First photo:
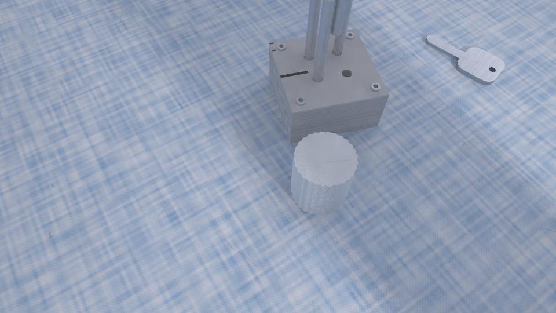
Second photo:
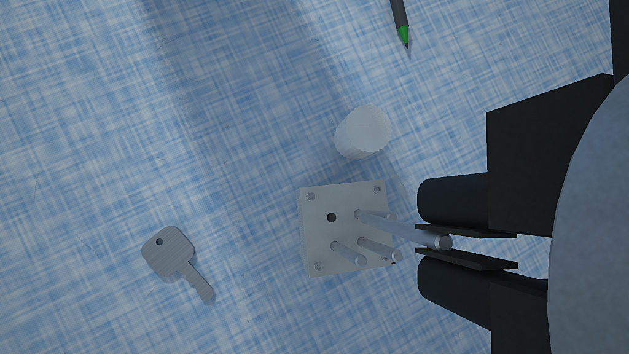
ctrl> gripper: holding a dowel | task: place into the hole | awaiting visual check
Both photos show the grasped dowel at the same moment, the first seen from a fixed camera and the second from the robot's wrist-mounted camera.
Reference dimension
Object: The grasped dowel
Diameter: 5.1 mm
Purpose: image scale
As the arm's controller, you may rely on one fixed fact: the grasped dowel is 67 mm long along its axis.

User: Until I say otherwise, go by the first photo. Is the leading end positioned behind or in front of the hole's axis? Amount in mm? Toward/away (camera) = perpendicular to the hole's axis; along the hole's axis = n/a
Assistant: in front, 4.1 mm

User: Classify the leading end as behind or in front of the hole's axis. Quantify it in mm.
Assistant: in front, 4.1 mm
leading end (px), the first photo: [335, 33]
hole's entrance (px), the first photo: [346, 73]
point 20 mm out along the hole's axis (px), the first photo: [353, 43]
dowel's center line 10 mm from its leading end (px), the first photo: [339, 14]
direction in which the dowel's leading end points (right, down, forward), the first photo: [-0.02, 0.57, 0.82]
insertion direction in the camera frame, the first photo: [-0.02, 0.53, 0.85]
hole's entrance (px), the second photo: [331, 217]
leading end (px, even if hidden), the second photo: [364, 218]
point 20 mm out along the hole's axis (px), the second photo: [340, 219]
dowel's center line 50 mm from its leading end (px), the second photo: [413, 233]
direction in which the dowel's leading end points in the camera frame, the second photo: [-0.14, 0.04, 0.99]
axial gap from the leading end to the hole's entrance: 27.3 mm
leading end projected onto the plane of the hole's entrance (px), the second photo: [348, 216]
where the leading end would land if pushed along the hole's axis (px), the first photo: [328, 75]
